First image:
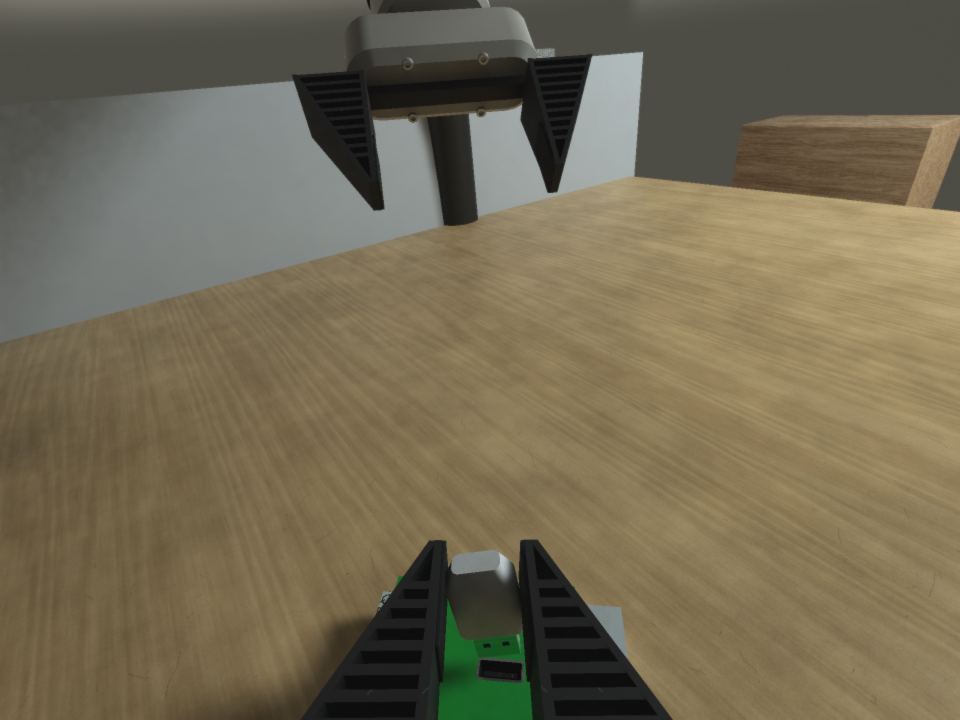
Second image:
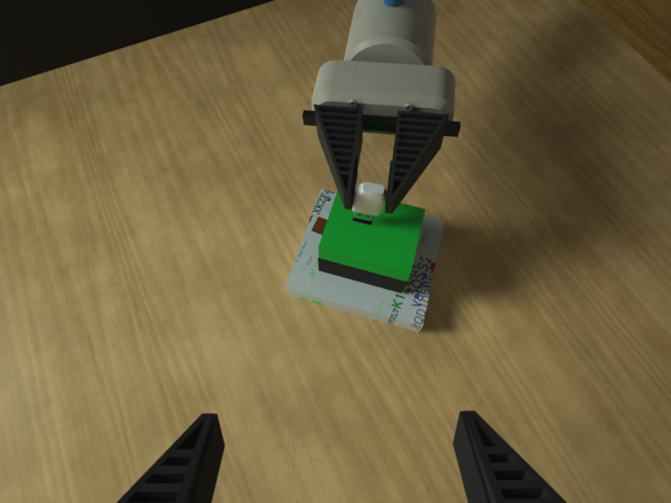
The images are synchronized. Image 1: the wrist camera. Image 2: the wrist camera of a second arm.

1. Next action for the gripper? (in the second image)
Swing the held component's back end 6° to the left and 2° further from the camera, pivoting on its tip. Twist it 7° clockwise, as seen from its back end. Shift the held component 2 mm further from the camera. Then guide it straight in.
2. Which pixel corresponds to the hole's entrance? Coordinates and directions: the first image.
(500, 670)
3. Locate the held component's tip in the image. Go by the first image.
(499, 648)
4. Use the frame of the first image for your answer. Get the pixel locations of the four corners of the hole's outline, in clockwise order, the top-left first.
(480, 659), (522, 663), (521, 680), (478, 676)
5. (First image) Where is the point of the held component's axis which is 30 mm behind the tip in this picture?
(480, 579)
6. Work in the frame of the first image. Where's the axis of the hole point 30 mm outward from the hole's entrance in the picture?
(492, 607)
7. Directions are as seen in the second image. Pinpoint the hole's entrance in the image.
(362, 219)
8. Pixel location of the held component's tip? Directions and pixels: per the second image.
(362, 216)
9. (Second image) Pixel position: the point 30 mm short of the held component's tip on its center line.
(371, 193)
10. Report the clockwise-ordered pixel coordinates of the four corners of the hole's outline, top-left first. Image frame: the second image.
(354, 214), (372, 218), (370, 224), (352, 220)
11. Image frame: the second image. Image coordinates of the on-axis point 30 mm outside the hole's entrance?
(366, 195)
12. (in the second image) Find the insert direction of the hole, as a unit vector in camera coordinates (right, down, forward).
[-0.02, 0.41, 0.91]
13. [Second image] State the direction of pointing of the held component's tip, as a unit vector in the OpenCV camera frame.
[-0.10, 0.36, 0.93]
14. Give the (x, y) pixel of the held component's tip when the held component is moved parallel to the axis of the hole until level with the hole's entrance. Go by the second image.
(361, 222)
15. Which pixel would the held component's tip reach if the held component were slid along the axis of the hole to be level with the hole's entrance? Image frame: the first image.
(501, 662)
